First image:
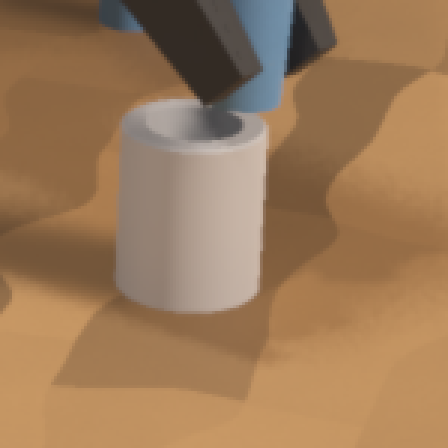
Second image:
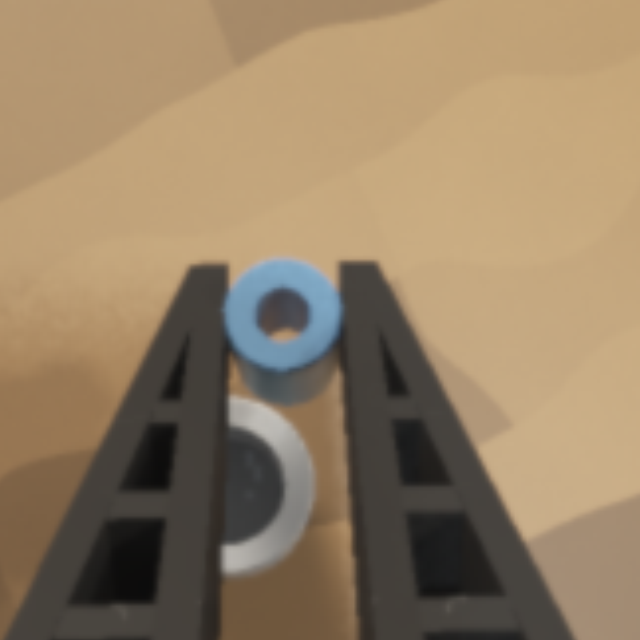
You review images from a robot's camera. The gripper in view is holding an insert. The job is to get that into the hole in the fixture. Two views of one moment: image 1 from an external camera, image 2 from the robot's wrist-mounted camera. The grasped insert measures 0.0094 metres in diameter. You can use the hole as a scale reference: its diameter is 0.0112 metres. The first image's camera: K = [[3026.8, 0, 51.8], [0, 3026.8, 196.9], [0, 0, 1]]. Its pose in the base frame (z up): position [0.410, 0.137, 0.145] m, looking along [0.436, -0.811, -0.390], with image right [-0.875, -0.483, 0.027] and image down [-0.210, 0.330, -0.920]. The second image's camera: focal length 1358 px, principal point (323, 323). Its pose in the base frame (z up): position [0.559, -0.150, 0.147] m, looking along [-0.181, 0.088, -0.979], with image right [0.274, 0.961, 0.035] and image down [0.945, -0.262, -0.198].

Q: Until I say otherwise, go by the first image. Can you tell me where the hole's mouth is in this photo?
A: (194, 123)

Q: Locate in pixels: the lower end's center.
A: (237, 96)

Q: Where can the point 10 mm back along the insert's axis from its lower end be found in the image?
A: (248, 10)

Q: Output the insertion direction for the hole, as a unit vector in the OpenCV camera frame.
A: [-0.03, 0.92, 0.39]

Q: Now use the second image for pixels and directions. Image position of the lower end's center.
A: (287, 354)

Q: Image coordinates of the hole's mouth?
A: (225, 484)

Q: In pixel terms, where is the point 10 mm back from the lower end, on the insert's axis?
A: (284, 326)

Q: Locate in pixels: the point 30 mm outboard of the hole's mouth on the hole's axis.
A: (210, 450)

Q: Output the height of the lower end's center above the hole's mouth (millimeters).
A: 7.8 mm

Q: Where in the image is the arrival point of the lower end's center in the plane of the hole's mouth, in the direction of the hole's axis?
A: (286, 369)

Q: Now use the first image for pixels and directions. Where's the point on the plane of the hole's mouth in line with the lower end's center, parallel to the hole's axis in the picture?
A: (234, 163)

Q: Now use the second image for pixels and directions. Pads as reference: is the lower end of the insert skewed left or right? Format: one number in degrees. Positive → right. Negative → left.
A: 1.2

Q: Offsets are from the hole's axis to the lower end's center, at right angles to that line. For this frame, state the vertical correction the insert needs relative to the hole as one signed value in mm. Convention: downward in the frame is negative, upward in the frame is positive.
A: -10.9 mm

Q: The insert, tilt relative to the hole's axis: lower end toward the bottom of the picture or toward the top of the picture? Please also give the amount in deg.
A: Down, 2.9°

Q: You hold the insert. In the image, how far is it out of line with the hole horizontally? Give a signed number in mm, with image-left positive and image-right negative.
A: -5.6 mm

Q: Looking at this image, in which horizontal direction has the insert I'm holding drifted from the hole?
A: To the right.
